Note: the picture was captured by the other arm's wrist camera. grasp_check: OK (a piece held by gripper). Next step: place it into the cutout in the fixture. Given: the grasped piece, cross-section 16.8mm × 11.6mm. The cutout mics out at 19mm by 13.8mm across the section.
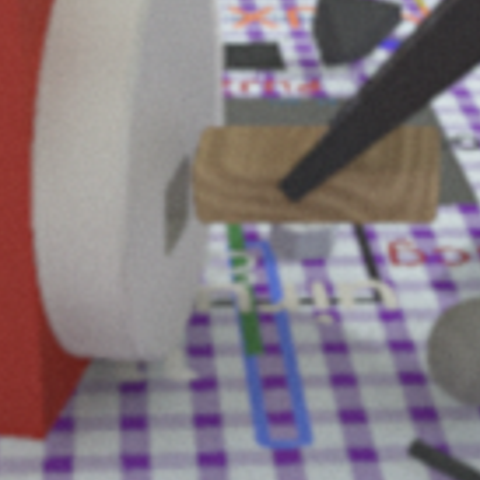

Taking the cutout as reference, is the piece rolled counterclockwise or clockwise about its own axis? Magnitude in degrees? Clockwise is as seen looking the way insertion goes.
counterclockwise, 7°

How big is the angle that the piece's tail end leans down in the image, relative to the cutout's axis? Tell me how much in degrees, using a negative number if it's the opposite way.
-5

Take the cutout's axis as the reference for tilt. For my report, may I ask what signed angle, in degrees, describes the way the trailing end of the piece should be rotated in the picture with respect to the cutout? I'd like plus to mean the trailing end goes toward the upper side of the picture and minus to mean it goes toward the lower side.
-5°

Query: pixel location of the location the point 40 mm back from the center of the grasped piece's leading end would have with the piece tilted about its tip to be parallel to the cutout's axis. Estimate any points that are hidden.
[429, 195]

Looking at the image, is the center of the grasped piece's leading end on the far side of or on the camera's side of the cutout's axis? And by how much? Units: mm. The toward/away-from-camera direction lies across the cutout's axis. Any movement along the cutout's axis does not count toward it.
Hard to tell from this view: somewhere between 13.0 mm to the camera's side and 0.0 mm. I'd look again from closer, or from another side.

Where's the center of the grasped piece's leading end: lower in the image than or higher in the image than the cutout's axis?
higher

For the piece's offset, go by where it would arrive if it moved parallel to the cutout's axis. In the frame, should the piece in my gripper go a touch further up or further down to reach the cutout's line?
down

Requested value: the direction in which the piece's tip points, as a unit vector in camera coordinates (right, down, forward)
[-1.00, -0.01, 0.09]

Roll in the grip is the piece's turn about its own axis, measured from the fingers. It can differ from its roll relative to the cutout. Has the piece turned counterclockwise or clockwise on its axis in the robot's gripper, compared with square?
counterclockwise

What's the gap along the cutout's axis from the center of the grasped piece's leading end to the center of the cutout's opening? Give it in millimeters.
3.8 mm

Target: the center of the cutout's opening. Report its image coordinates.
[177, 206]

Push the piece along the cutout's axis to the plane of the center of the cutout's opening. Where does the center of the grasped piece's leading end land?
[177, 172]

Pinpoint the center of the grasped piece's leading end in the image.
[198, 174]

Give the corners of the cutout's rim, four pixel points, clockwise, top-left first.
[189, 149], [189, 220], [164, 264], [163, 190]
